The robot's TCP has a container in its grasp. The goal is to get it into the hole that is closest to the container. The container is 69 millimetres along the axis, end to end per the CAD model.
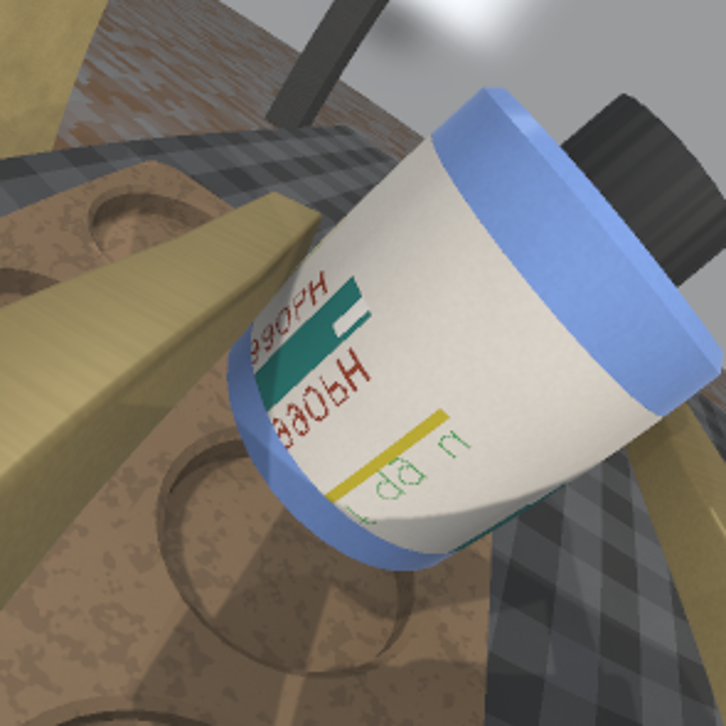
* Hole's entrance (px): (301,539)
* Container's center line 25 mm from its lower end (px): (455,350)
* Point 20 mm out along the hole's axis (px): (344,484)
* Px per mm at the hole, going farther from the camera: 3.7
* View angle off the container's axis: 56°
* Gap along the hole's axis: 28 mm
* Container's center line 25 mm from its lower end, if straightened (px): (427,331)
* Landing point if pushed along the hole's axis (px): (289,520)

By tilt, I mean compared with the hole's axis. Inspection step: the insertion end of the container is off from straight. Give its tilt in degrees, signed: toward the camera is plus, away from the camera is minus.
4°

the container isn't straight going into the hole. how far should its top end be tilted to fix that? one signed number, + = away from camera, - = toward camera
-4°

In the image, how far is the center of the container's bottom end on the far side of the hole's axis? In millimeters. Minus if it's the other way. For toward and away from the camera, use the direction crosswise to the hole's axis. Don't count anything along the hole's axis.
+2

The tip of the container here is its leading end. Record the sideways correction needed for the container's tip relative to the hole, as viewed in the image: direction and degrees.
Right, 12°

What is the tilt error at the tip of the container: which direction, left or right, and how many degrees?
Left, 12°
